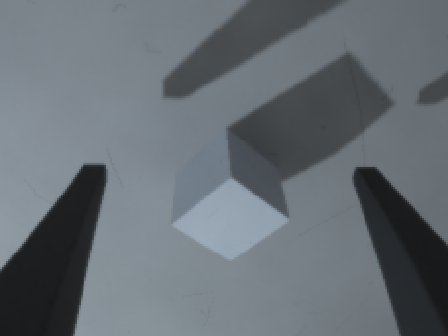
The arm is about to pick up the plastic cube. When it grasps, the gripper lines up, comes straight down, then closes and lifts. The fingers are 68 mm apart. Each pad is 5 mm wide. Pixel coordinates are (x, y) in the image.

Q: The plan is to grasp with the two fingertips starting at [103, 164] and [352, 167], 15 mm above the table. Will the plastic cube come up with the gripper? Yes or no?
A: No
